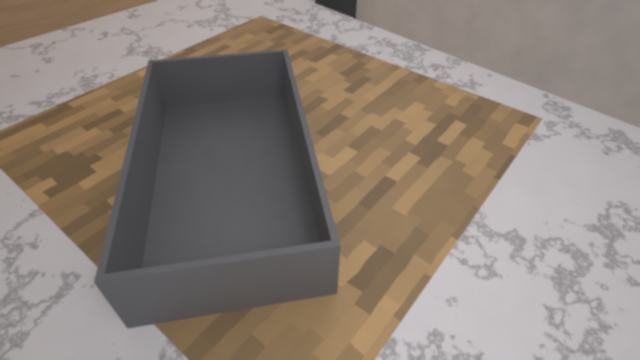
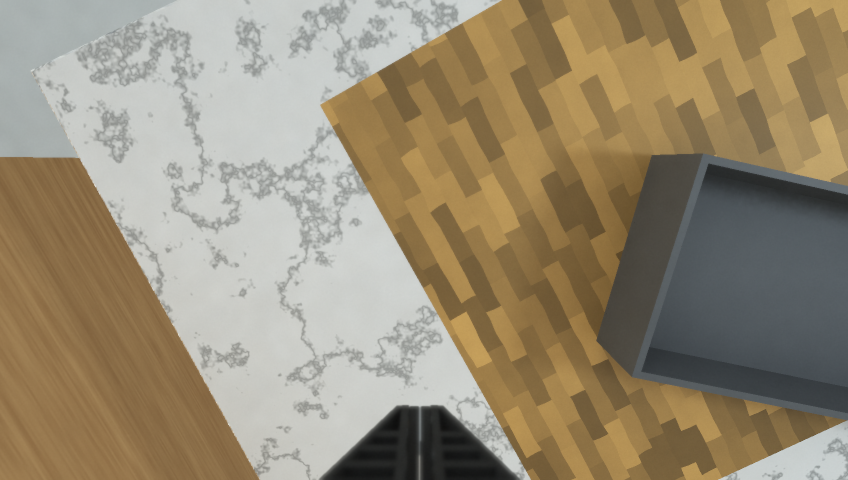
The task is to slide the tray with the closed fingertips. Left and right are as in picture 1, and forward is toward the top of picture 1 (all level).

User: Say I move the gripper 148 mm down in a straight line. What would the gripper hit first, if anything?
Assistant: Nothing
